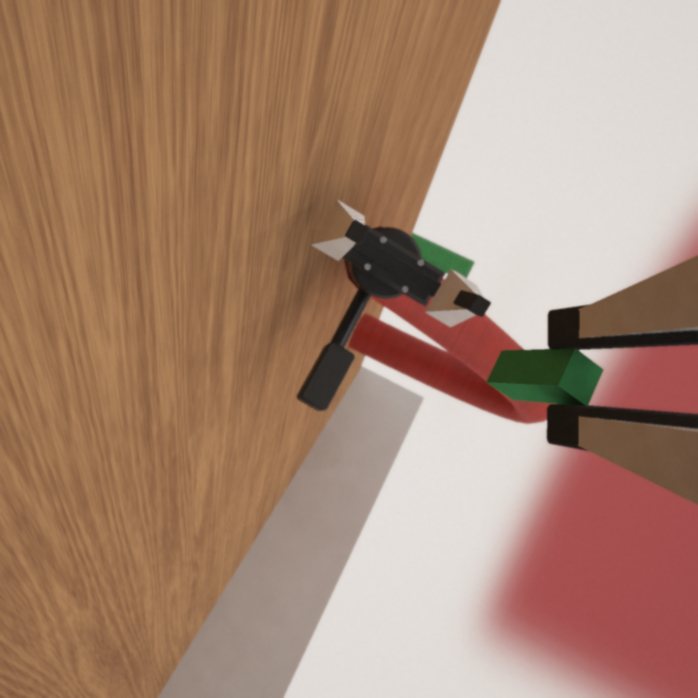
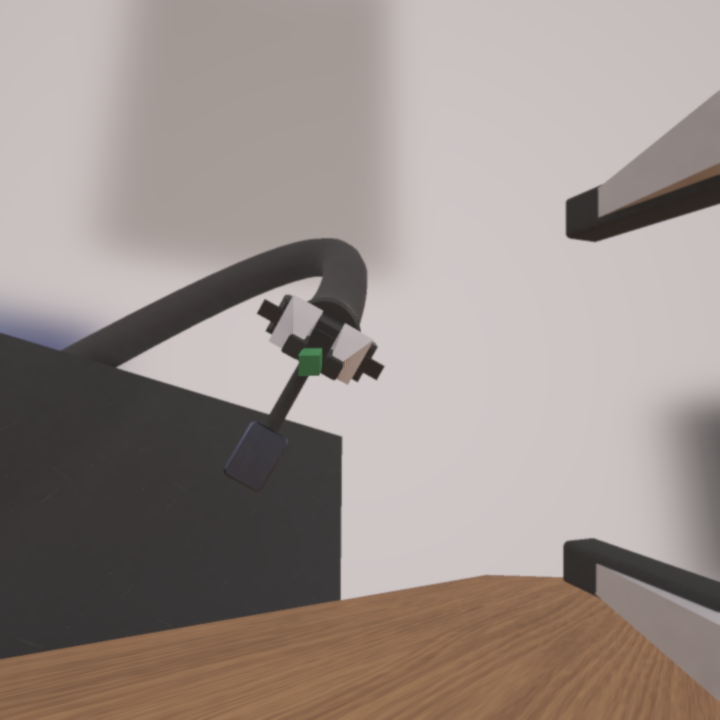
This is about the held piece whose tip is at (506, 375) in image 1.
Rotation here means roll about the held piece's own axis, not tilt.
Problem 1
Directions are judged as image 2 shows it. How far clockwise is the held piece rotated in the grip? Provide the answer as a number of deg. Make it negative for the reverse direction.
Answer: -29
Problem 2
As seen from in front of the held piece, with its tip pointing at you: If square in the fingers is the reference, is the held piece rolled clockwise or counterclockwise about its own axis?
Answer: counterclockwise
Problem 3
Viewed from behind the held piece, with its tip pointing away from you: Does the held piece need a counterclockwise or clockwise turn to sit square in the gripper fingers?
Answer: counterclockwise
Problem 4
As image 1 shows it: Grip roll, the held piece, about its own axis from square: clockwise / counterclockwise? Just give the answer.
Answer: clockwise
